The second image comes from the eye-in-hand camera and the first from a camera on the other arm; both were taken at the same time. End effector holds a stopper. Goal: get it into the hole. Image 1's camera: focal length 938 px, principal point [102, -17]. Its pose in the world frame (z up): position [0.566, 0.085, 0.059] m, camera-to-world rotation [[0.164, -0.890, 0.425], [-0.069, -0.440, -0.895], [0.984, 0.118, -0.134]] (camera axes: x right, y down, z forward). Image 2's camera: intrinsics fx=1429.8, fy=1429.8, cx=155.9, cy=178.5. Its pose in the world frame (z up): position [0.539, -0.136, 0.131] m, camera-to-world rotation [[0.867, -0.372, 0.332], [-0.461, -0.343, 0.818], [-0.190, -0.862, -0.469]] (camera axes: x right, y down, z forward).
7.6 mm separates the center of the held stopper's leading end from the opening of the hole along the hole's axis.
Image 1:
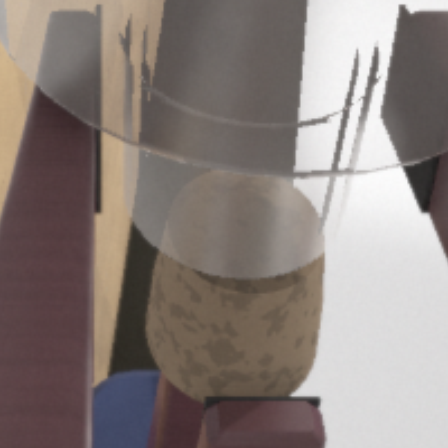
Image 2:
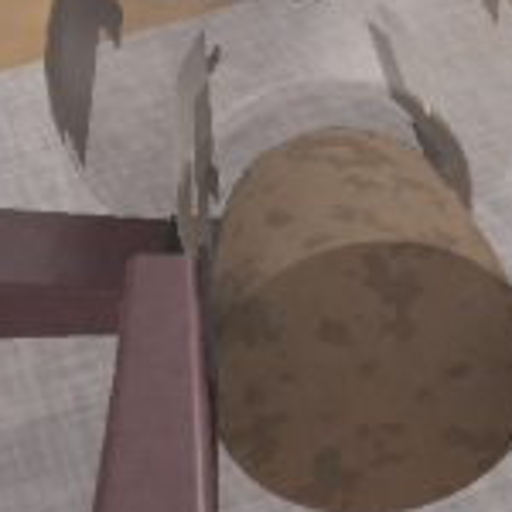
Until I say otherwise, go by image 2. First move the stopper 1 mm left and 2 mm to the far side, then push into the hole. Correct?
Yes. It's already straight, so go ahead.
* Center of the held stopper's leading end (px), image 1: [245, 226]
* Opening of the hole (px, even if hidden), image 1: [232, 187]
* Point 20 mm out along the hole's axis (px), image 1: [221, 286]
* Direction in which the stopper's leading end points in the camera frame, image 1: [0.00, -0.80, -0.60]
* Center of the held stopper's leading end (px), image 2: [335, 230]
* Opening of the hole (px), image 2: [324, 211]
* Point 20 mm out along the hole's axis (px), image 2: [348, 330]
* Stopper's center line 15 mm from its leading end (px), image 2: [359, 323]
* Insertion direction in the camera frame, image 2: [0.01, -0.46, 0.89]
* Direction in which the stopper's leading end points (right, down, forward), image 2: [-0.01, -0.46, 0.89]
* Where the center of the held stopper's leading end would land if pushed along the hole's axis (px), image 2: [327, 189]
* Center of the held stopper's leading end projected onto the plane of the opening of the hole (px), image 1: [251, 187]
